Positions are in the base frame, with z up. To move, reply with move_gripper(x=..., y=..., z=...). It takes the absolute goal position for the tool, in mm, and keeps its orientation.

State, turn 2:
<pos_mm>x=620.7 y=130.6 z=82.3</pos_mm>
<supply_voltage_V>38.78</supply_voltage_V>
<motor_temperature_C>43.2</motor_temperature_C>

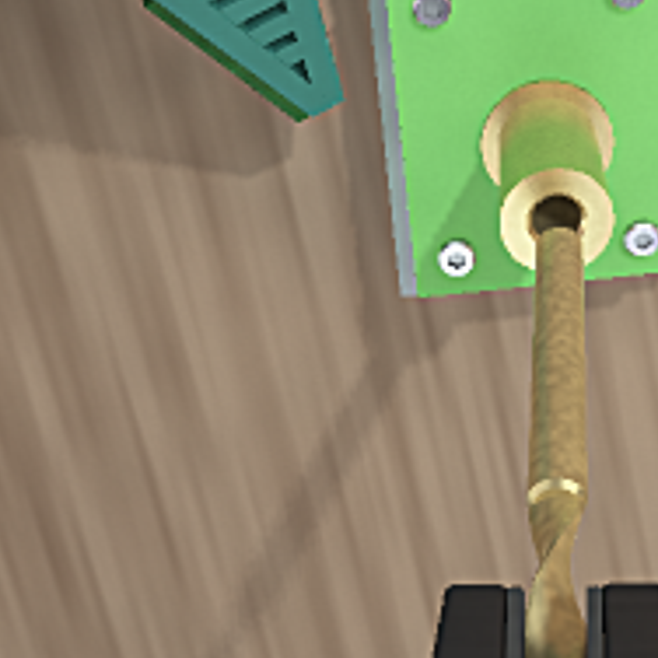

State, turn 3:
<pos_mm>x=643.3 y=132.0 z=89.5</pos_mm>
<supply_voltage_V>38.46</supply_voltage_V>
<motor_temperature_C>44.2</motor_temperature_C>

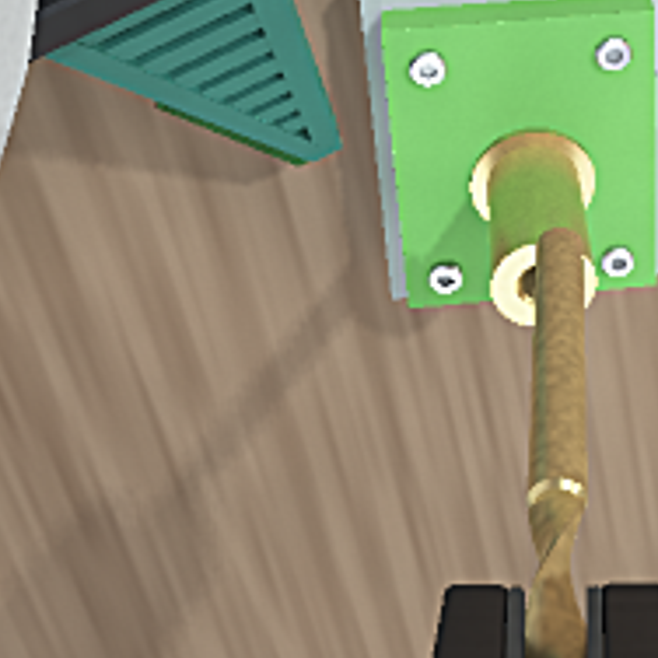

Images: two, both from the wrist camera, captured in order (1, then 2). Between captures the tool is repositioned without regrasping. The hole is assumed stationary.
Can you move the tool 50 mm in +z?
move_gripper(x=643.3, y=132.0, z=139.5)

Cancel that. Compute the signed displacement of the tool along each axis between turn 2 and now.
x=22.6 y=1.4 z=7.2
